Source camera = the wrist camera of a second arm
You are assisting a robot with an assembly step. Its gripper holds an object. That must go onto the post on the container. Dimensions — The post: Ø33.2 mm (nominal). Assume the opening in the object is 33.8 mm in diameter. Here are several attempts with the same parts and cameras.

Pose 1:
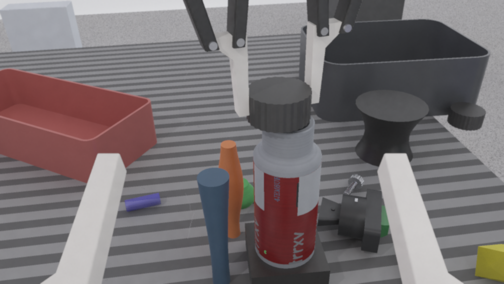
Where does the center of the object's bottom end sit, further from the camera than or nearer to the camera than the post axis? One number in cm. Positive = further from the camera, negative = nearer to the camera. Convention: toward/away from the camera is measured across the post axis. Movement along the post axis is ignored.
-0.2
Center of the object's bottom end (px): [278, 117]

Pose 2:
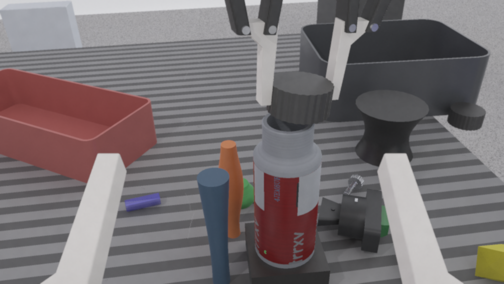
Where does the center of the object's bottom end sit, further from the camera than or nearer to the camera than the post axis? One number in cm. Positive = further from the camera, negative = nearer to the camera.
0.3
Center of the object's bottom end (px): [297, 110]

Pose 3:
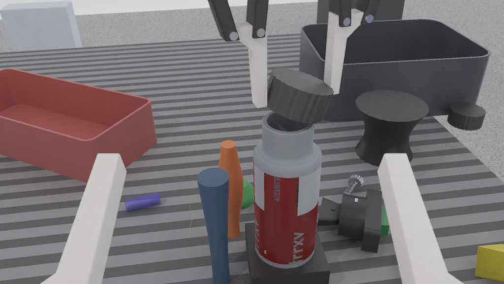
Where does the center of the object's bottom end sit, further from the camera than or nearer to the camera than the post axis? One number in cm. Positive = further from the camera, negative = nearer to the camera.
0.1
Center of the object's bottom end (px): [292, 108]

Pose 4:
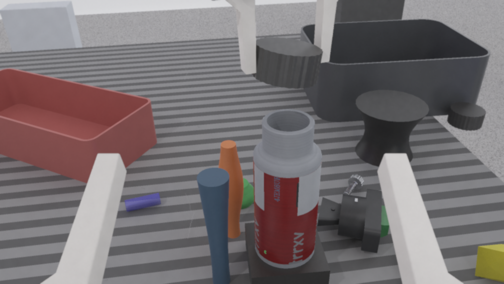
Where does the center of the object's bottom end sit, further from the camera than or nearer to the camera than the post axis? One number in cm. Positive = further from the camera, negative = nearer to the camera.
0.2
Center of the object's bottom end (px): [284, 76]

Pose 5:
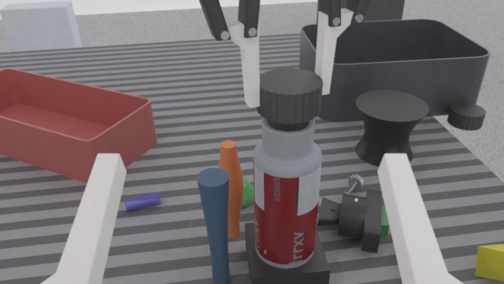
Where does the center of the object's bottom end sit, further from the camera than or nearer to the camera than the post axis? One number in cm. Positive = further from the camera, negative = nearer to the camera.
0.0
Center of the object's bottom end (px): [288, 108]

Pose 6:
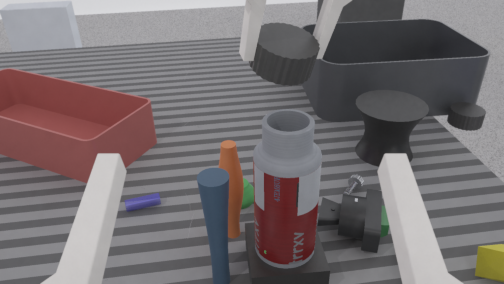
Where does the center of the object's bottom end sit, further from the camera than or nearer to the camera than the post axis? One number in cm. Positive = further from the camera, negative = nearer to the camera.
1.3
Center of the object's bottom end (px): [280, 66]

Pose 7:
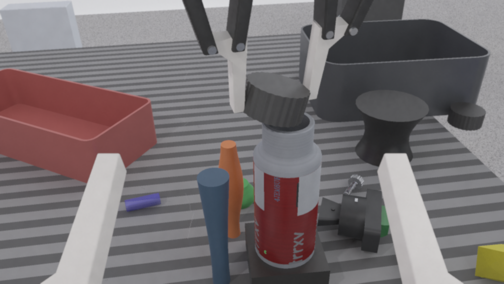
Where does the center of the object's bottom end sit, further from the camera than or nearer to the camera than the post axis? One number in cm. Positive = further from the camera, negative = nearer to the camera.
-0.2
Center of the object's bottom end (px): [270, 112]

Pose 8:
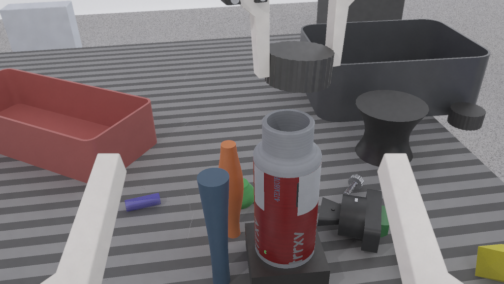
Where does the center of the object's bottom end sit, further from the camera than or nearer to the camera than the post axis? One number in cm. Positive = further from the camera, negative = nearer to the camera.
0.3
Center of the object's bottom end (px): [297, 80]
